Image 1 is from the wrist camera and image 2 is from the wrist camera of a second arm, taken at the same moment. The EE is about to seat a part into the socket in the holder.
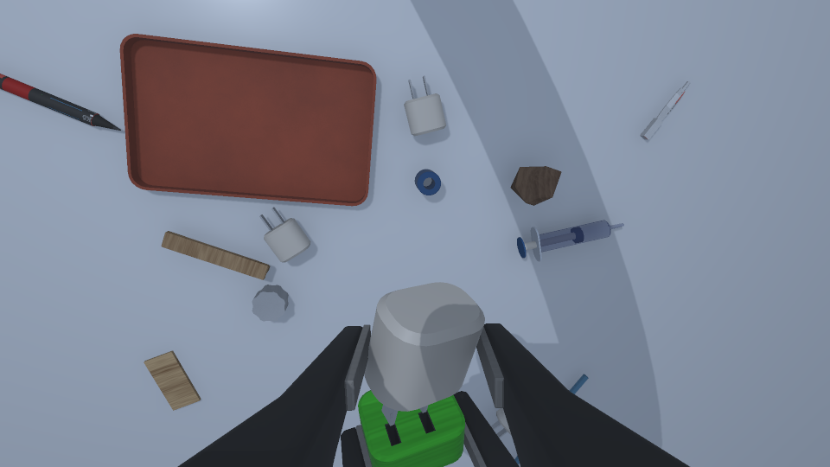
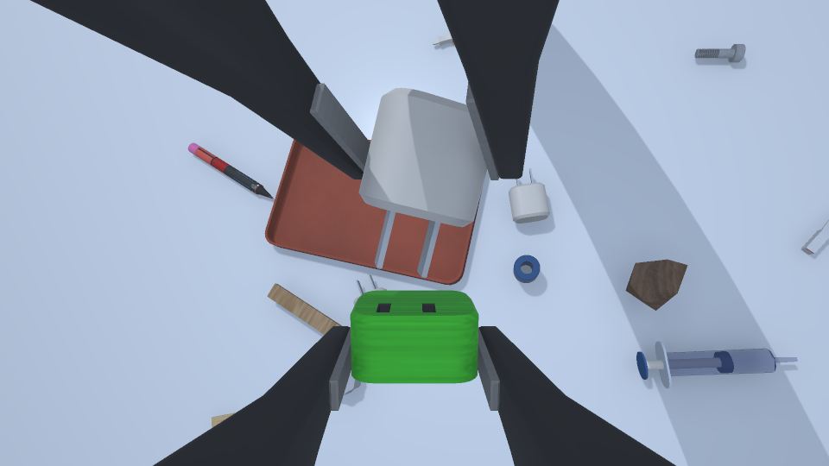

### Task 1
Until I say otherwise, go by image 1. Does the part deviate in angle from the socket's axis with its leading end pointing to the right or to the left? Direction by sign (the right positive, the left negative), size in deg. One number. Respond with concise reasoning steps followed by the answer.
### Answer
Leading end at x=403, y=411
30 mm back along its center line: x=422, y=347
If it were straight, that would be at x=399, y=353
The difference has a component of 22.6 px to the right
At about 3.3 px/mm, that's 22.6 / 3.3 = 6.8 mm
Its tail end leans asin(6.8 / 30) = 13° that way, so its leading end points to the left
=> -13
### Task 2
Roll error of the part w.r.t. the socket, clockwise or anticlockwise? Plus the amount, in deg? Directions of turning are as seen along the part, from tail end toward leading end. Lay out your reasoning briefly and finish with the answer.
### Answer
Across its leading end, its midline runs from x=385, y=419 to x=421, y=405
Matched to the socket, that would run from x=384, y=415 to x=423, y=408
So it's rolled about 11° anticlockwise
=> 11 degrees anticlockwise
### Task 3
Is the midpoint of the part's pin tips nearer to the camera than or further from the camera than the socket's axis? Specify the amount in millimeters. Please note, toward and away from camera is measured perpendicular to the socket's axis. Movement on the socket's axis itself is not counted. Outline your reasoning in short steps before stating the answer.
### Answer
Image 1: leading end at x=403, y=411, socket at x=409, y=427
Image 2: leading end at x=399, y=271, socket at x=406, y=307
Let g be the gap along the axis, d the offset away from image 1's camera, and s the offset to the right in image 1
s ≈ -1.7 mm
In image 1 it looks 4.9 mm out along the axis: 0.51 g + 0.86 d + 0.01 s = 4.9
In image 2 it looks 10.1 mm out along the axis: 0.96 g + 0.28 d - 0.08 s = 10.1
Solving: g = 10.5 mm, d = -0.5 mm
=> 0.5 mm nearer
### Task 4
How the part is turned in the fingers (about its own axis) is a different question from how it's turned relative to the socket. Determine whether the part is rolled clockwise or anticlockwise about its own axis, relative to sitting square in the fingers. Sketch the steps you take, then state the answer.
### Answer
Across its leading end, its midline runs from x=385, y=419 to x=421, y=405
Square in the fingers, that would run from x=383, y=409 to x=424, y=414
So it's rolled about 31° anticlockwise
=> anticlockwise
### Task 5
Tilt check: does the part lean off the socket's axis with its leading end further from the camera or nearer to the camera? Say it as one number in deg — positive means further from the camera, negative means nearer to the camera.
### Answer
-5
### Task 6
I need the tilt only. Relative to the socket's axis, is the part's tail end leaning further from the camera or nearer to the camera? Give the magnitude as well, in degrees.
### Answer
5 degrees further
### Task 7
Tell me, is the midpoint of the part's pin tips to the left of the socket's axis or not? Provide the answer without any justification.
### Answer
yes
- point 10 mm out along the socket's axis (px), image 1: x=408, y=411
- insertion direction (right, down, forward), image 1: [0.03, 0.82, 0.57]
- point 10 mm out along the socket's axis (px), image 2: x=406, y=273
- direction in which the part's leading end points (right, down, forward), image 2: [-0.24, 0.97, 0.10]
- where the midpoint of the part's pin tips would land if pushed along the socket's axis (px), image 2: x=400, y=307
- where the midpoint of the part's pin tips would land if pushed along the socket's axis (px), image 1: x=405, y=429
